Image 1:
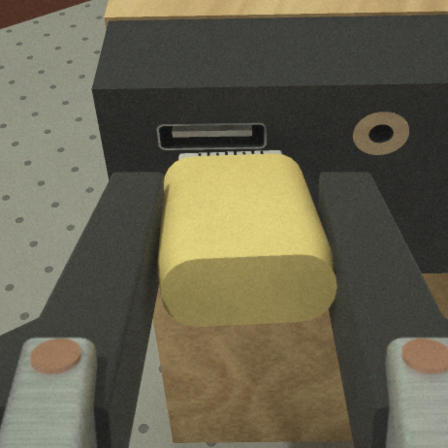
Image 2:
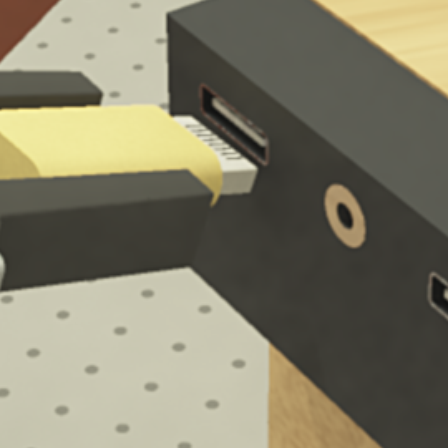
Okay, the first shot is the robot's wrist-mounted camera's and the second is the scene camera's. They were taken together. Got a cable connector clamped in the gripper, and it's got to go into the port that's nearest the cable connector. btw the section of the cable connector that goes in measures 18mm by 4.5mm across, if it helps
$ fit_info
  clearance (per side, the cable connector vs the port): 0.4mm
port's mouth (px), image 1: (212, 136)
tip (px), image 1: (230, 163)
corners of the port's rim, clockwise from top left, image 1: (158, 126), (264, 124), (264, 146), (161, 148)
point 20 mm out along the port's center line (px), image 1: (208, 217)
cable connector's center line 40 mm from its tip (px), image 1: (247, 275)
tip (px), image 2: (219, 153)
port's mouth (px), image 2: (233, 123)
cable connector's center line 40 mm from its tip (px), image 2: (19, 165)
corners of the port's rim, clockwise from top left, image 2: (201, 84), (266, 137), (266, 164), (202, 110)
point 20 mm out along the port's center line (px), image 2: (128, 164)
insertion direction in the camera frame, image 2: [0.85, -0.35, 0.40]
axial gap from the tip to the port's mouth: 4.9 mm
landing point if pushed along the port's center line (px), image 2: (245, 144)
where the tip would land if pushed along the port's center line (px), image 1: (230, 145)

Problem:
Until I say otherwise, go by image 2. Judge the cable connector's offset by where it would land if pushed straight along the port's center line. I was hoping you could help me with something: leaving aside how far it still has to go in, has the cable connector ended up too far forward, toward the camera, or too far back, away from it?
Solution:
forward

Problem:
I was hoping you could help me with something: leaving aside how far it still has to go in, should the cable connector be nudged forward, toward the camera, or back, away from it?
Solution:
back

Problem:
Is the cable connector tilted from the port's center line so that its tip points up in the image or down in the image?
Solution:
down

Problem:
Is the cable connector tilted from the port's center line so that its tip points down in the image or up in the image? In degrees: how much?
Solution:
down, 13°

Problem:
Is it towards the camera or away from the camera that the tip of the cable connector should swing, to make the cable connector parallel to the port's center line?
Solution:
towards

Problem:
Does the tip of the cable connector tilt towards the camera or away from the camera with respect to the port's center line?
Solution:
away

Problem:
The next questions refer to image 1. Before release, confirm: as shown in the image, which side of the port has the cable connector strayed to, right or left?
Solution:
Right

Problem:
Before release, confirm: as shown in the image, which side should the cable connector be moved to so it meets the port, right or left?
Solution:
Left

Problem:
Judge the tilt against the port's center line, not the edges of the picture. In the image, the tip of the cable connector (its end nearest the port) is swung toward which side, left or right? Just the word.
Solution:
left

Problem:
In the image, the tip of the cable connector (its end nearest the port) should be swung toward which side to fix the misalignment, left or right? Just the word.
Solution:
right
